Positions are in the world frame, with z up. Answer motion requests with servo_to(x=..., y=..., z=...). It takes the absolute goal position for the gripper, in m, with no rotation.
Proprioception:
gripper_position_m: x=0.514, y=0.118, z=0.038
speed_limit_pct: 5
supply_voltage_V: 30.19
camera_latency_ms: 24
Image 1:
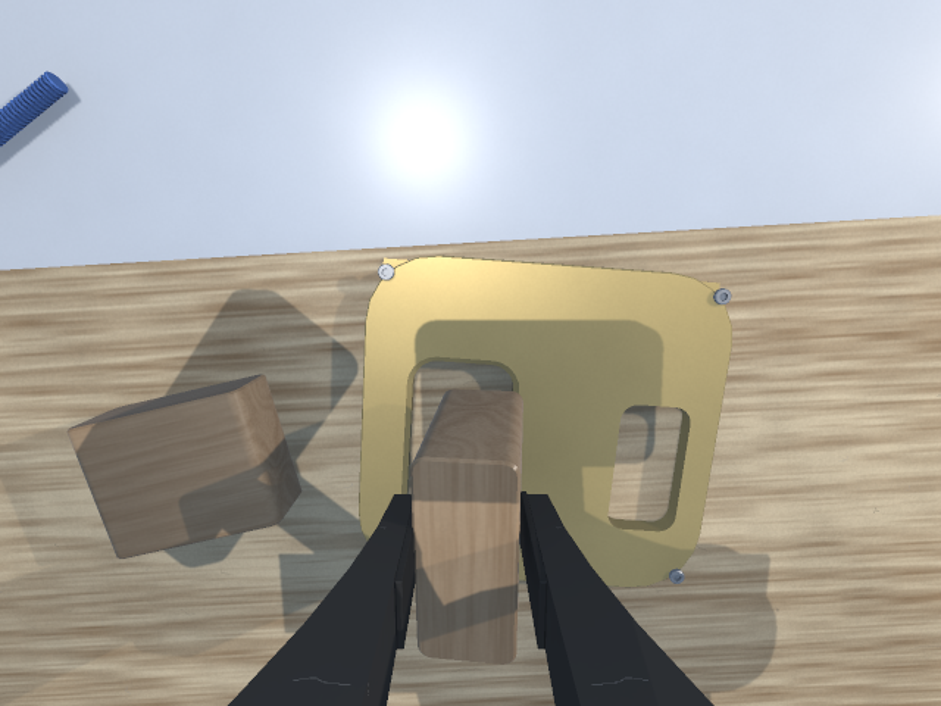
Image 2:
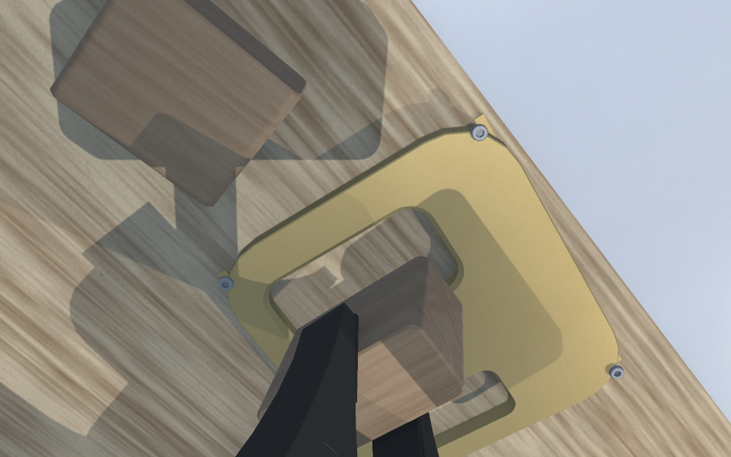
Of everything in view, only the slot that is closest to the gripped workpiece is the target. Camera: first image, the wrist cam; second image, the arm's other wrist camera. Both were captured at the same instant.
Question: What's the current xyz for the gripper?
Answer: x=0.514, y=0.118, z=0.038

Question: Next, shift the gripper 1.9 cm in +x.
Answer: servo_to(x=0.533, y=0.118, z=0.038)
